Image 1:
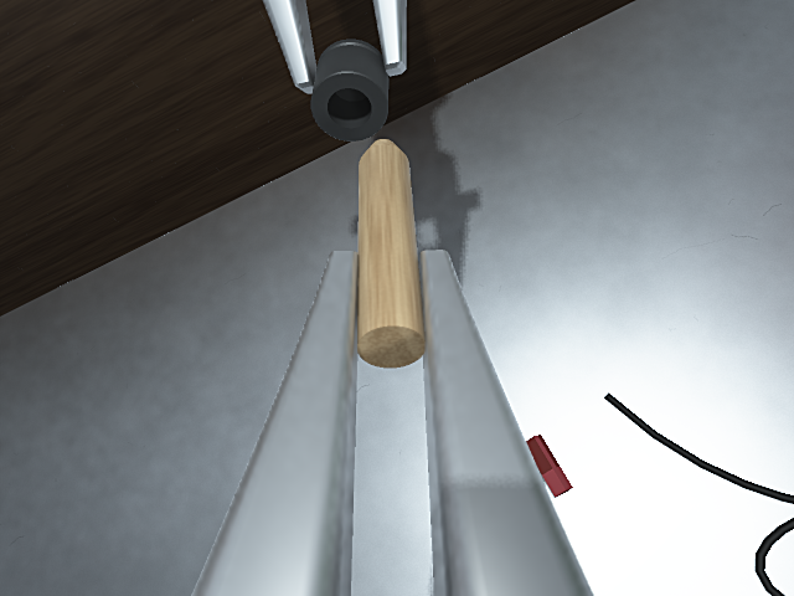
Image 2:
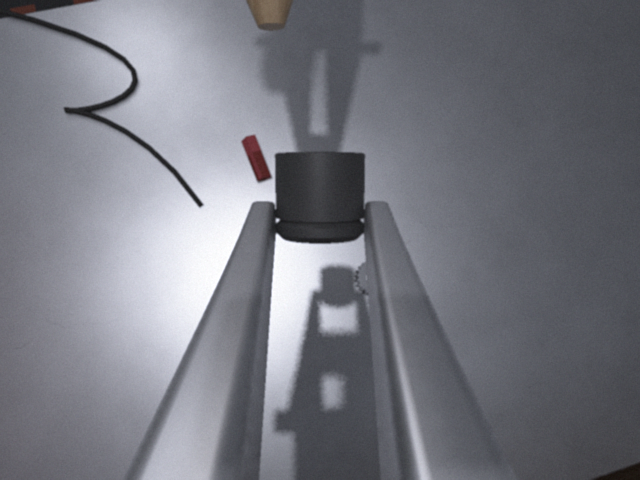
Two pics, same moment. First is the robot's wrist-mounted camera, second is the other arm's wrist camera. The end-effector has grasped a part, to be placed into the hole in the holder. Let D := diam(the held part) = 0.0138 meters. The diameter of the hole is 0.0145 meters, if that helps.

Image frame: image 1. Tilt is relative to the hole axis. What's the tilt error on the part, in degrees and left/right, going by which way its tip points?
2° left

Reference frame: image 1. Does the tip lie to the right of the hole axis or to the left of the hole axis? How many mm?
10.9 mm right

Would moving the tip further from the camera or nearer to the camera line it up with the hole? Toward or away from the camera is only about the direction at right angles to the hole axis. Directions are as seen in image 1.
Further

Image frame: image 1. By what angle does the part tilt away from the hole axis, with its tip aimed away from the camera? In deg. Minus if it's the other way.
2

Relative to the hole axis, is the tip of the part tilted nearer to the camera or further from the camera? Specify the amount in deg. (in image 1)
2° further
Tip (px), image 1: (383, 150)
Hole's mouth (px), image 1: (349, 108)
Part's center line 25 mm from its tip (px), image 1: (385, 206)
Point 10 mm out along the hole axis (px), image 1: (347, 125)
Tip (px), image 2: (271, 26)
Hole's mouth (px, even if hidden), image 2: (320, 153)
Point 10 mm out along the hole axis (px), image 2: (320, 116)
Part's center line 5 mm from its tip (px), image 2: (270, 6)
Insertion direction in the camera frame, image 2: [0.00, 0.99, 0.15]
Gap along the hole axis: 32.4 mm
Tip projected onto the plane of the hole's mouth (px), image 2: (273, 152)
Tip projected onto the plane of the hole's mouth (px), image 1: (384, 90)
